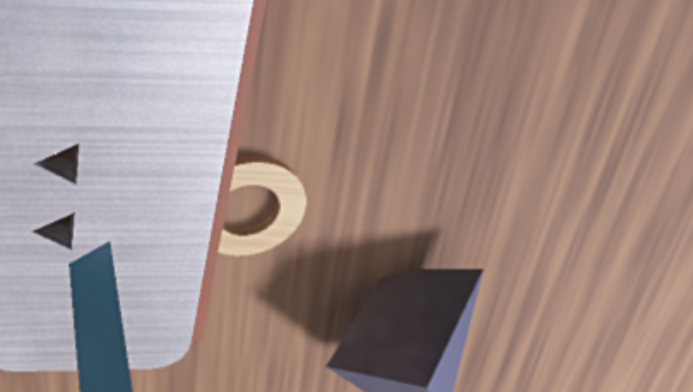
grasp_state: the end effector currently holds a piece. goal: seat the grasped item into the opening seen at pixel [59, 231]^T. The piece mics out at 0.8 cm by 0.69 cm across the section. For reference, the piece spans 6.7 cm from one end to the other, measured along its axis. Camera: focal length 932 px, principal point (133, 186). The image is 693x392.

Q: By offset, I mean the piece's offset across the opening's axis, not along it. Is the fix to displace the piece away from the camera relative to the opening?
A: Yes

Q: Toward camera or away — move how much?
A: 20 mm away from the camera.

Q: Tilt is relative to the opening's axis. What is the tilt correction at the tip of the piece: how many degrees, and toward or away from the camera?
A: 4° toward the camera

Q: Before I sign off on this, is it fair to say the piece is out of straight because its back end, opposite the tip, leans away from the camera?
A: No

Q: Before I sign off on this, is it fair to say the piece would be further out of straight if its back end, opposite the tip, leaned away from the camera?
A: No

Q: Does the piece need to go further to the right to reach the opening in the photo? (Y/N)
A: N

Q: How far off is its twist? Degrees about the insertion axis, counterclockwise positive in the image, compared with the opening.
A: +6
